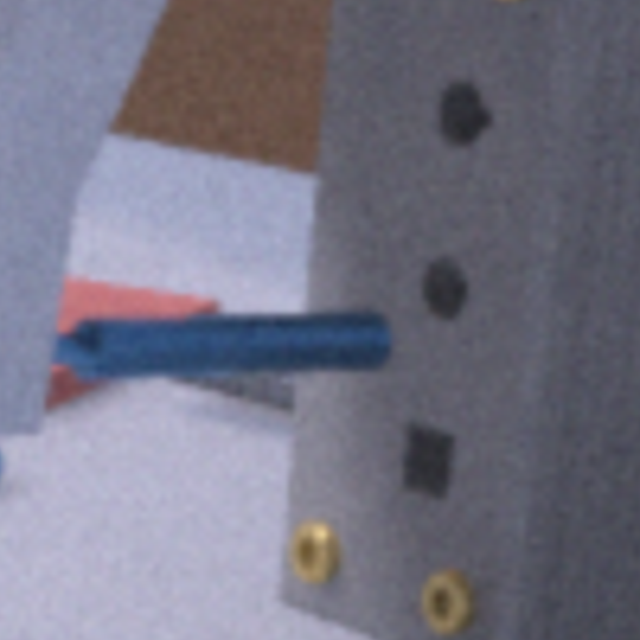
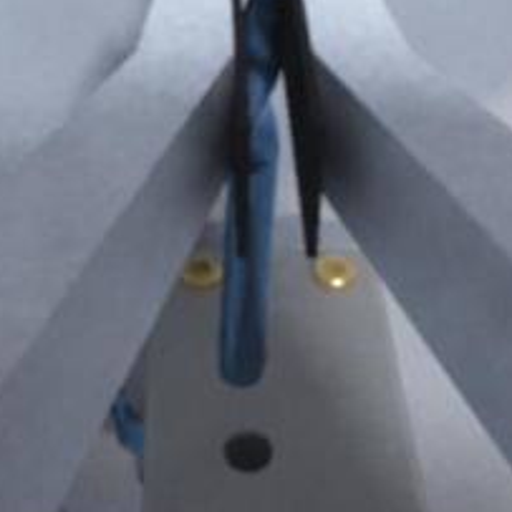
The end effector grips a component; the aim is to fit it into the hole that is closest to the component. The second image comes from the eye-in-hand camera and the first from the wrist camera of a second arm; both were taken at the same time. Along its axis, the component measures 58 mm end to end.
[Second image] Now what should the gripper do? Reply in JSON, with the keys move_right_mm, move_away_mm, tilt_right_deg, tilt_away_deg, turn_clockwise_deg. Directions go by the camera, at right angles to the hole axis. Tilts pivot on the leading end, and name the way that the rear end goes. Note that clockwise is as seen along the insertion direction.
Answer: {"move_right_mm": 0.9, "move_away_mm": -3.2, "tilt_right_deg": -1, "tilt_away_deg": 2, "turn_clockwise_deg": 0}
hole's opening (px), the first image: [444, 289]
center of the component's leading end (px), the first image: [376, 340]
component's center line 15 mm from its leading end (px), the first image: [212, 345]
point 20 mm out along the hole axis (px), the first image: [231, 304]
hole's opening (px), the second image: [247, 450]
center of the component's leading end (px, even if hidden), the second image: [240, 371]
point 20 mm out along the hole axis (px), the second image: [252, 291]
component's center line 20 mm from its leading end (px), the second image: [250, 210]
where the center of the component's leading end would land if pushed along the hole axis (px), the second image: [239, 421]
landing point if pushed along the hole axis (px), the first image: [446, 334]
